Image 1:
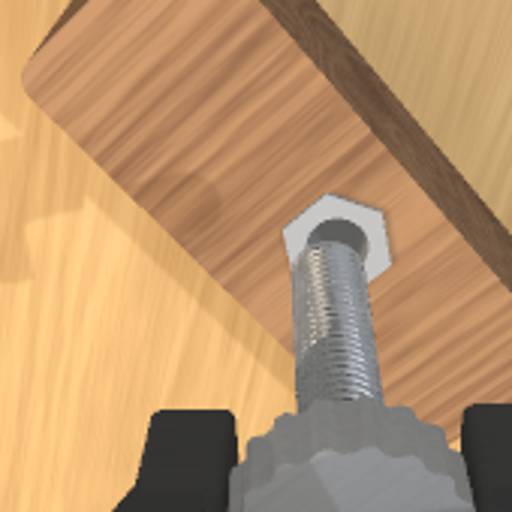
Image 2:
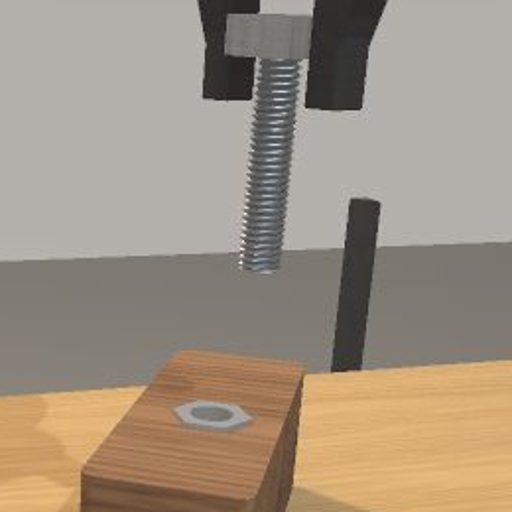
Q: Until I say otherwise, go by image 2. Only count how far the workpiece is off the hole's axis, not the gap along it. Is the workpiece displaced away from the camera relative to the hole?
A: Yes

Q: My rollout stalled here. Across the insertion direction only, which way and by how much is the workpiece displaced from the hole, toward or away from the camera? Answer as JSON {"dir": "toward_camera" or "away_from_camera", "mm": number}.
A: {"dir": "away_from_camera", "mm": 10.6}

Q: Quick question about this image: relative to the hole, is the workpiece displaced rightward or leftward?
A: It's displaced rightward.

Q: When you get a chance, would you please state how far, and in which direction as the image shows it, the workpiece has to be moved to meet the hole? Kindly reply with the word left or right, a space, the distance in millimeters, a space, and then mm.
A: left 9.8 mm

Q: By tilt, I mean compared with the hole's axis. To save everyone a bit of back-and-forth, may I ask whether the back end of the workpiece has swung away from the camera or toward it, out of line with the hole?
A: Toward

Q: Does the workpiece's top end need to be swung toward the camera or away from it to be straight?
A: The top end needs to be swung away from the camera.
